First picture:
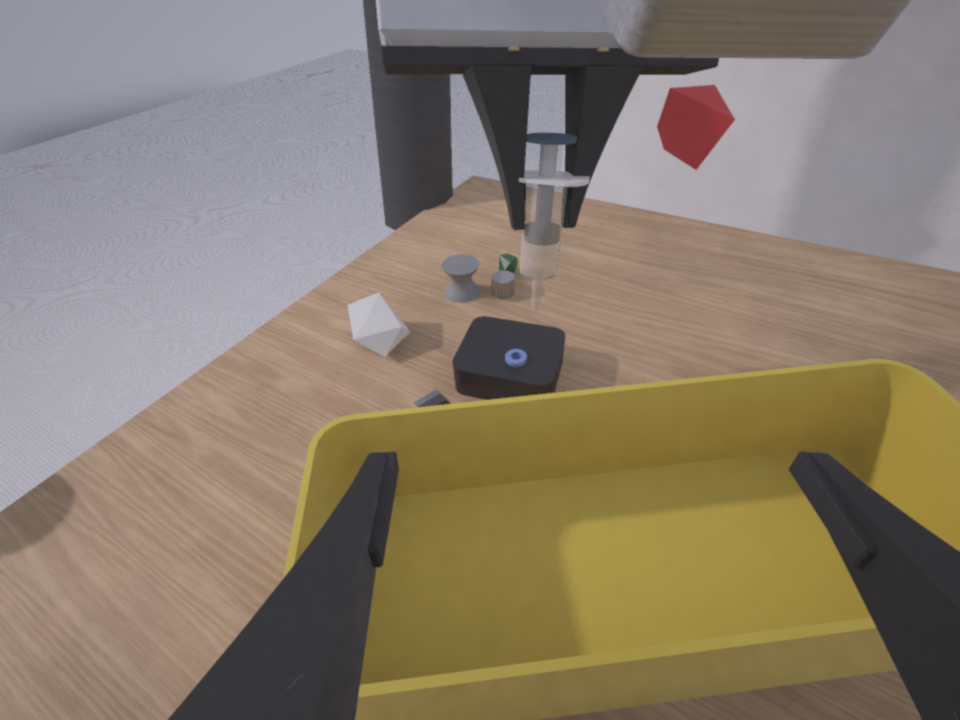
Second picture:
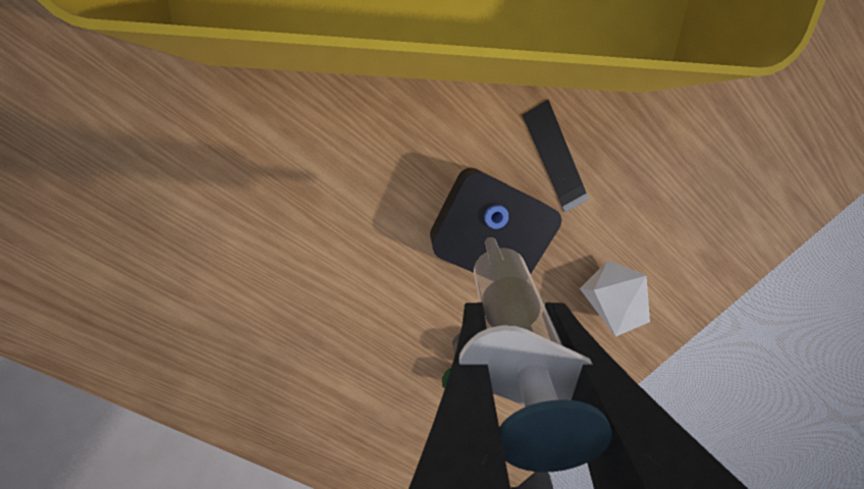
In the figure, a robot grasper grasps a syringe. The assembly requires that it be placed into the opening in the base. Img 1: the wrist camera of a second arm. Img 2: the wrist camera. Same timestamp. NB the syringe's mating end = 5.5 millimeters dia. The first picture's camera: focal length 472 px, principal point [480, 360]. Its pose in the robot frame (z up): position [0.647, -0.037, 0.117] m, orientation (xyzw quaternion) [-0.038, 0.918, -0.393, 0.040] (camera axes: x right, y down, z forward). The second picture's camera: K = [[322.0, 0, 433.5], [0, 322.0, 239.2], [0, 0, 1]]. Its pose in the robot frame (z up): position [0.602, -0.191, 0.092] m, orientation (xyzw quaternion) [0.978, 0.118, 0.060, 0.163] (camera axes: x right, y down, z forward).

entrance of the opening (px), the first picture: [516, 355]
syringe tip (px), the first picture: [535, 309]
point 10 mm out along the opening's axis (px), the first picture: [516, 341]
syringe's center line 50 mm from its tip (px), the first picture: [544, 207]
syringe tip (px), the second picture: [490, 241]
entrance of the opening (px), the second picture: [497, 217]
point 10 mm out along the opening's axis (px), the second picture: [502, 223]
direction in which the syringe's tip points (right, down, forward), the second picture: [0.00, -0.48, 0.88]
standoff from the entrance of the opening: 27.9 mm
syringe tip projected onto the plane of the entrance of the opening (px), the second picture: [476, 222]
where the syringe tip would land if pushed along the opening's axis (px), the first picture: [533, 350]
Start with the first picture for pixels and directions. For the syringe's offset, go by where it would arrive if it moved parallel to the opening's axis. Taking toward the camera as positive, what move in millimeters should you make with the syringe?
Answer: 4.6 mm
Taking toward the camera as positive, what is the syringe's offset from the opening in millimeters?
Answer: -4.6 mm
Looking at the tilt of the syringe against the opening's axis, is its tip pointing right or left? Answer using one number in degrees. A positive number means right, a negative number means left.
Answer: -2
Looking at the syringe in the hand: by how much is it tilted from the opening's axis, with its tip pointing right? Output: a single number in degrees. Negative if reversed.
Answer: -2
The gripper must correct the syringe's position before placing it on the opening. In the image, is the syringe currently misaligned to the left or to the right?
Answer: To the right
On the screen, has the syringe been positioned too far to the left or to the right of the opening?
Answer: It has been positioned too far to the right.
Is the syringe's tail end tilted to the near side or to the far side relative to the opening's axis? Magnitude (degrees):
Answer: far side, 10 deg
